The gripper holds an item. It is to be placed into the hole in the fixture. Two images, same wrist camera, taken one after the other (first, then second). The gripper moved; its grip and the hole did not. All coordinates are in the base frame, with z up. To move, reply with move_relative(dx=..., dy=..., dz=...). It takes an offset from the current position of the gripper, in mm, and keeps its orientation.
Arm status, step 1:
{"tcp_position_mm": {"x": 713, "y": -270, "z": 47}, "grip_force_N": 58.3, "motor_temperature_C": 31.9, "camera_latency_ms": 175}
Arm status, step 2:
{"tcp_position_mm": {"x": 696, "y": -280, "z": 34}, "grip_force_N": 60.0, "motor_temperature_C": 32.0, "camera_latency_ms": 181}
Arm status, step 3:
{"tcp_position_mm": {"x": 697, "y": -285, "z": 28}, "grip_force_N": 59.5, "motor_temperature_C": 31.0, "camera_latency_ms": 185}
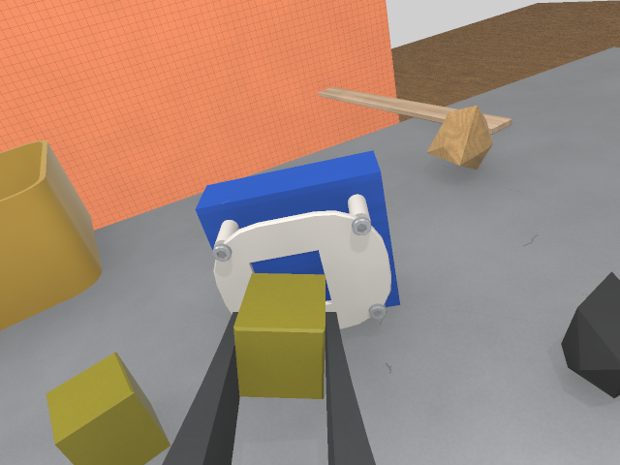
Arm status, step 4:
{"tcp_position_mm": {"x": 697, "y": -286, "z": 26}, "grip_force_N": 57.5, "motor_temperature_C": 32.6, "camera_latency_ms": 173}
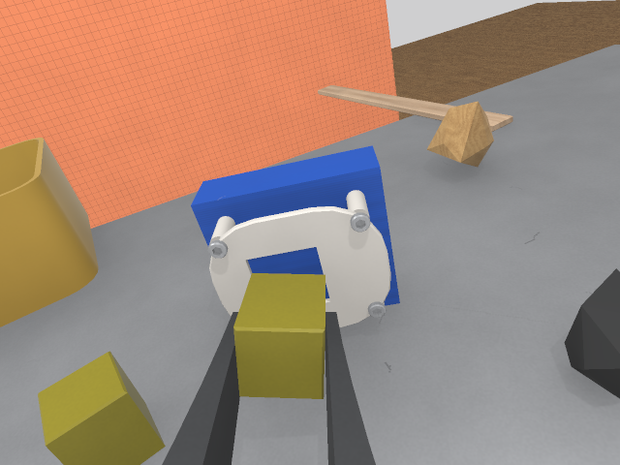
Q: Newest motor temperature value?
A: 32.6 C

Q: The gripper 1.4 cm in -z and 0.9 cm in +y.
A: move_relative(dx=0, dy=9, dz=-14)
